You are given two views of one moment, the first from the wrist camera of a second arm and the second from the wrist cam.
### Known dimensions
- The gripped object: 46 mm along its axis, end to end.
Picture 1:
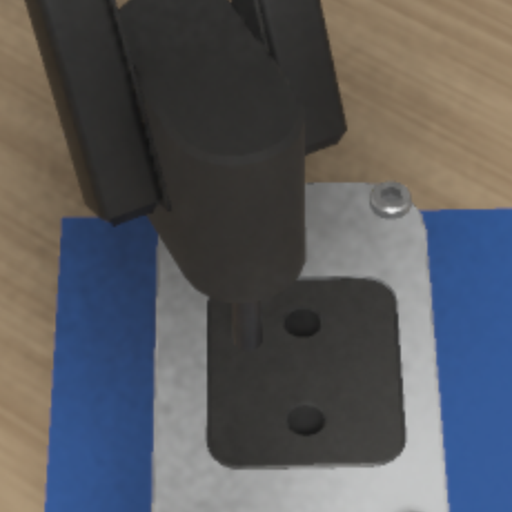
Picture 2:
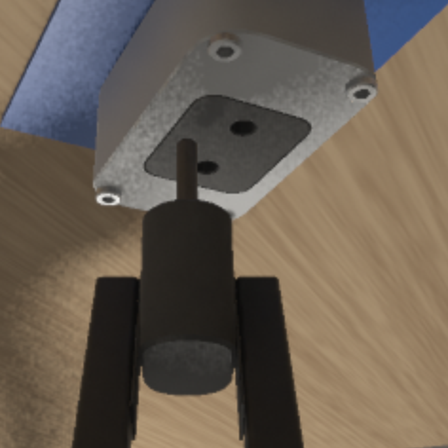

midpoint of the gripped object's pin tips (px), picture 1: (220, 297)
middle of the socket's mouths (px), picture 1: (304, 369)
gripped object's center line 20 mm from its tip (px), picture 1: (214, 205)
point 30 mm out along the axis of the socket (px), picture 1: (303, 237)
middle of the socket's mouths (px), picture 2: (224, 148)
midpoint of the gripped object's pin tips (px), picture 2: (186, 166)
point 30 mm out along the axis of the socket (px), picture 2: (228, 263)
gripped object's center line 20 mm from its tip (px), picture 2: (187, 248)
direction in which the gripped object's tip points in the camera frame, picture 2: [0.00, -0.85, 0.52]
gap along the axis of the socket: 11.1 mm
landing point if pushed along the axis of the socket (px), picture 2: (186, 124)
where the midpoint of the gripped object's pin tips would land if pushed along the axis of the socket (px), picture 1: (223, 344)

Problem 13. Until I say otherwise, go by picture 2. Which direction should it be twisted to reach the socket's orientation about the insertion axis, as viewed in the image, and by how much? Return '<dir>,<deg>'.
clockwise,25

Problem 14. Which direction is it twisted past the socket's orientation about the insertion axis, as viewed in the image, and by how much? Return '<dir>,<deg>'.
counterclockwise,25

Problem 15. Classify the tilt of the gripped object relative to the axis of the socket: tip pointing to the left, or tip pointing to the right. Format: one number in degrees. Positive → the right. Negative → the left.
0

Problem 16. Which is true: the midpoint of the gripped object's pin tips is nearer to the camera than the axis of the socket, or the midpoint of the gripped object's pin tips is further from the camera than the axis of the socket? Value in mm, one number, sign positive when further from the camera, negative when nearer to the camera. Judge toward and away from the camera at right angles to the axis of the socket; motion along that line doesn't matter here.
-10.3

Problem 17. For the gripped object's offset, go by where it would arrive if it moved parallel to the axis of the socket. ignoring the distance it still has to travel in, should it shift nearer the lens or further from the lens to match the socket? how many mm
further from the lens, 10.3 mm

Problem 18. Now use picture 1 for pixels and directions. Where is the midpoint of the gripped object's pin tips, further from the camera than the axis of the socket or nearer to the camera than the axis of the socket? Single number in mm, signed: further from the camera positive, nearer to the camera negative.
5.5

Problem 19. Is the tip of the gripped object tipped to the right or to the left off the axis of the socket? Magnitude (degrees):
0°

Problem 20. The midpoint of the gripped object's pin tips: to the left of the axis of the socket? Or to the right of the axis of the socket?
left

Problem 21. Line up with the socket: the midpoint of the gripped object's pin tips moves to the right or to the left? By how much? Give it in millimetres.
12.3 mm right
